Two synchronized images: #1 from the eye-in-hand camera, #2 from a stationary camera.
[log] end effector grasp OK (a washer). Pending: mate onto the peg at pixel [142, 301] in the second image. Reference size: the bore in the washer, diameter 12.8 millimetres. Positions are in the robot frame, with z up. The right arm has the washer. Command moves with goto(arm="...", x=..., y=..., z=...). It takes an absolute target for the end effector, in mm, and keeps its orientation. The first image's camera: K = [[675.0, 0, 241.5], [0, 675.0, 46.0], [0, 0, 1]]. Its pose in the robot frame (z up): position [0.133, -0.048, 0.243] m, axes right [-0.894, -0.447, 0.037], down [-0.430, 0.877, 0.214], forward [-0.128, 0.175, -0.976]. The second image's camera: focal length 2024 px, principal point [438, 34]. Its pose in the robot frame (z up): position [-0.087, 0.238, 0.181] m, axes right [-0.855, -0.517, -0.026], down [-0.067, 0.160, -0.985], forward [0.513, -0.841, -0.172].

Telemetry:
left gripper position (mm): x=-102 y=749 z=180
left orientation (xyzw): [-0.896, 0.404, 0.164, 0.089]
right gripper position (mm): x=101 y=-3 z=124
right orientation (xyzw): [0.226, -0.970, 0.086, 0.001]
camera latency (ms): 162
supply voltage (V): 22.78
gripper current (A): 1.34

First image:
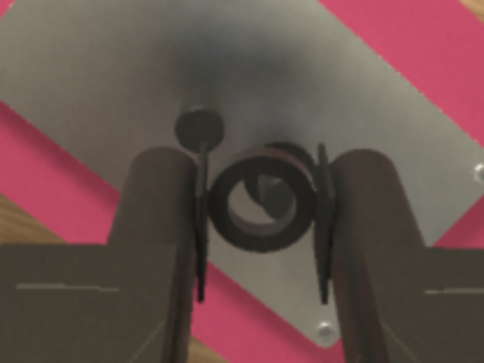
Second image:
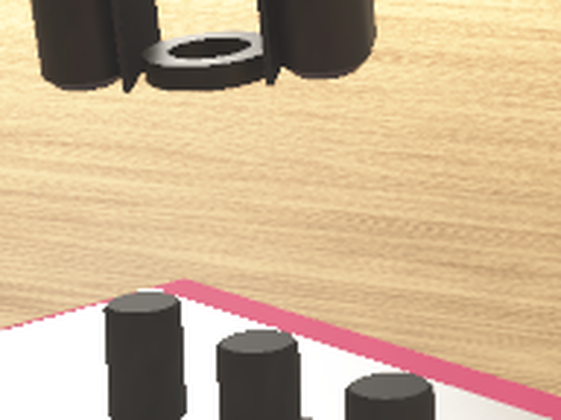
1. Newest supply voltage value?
22.78 V
